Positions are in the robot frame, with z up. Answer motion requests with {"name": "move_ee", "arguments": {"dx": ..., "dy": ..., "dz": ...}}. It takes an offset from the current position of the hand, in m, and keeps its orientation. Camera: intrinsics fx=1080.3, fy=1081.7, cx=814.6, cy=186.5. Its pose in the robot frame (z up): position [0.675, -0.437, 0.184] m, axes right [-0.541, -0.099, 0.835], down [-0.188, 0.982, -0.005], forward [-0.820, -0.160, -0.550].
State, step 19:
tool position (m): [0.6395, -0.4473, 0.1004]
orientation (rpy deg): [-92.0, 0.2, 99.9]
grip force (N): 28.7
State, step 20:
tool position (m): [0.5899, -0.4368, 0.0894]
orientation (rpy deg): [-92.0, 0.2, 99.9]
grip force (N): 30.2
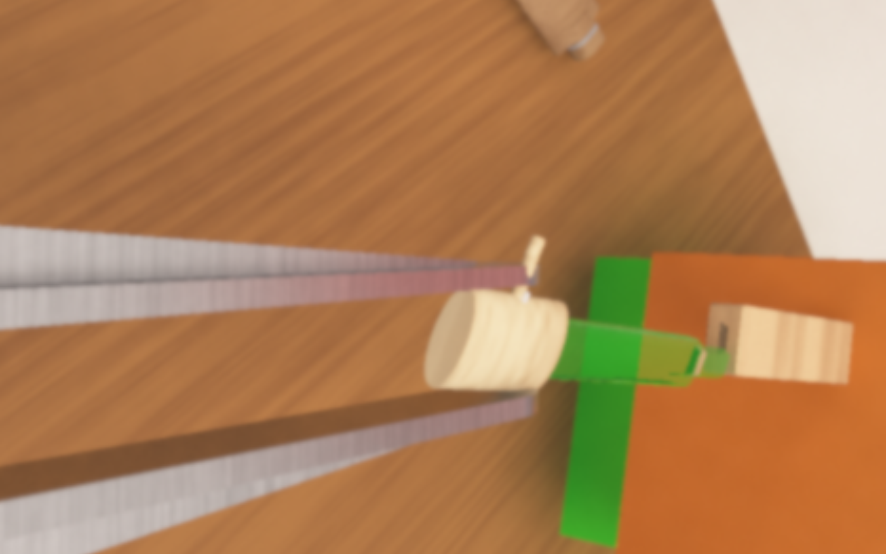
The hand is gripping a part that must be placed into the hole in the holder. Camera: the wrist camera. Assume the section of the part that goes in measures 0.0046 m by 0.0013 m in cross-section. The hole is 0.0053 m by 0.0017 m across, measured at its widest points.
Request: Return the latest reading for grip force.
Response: 30.2 N

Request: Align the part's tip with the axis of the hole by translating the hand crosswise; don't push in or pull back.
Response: {"name": "move_ee", "arguments": {"dx": 0.0000, "dy": -0.0039, "dz": -0.0012}}

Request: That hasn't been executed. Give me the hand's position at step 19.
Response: [0.6395, -0.4473, 0.1004]

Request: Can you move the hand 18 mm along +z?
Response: {"name": "move_ee", "arguments": {"dx": 0.0000, "dy": 0.0000, "dz": 0.0180}}
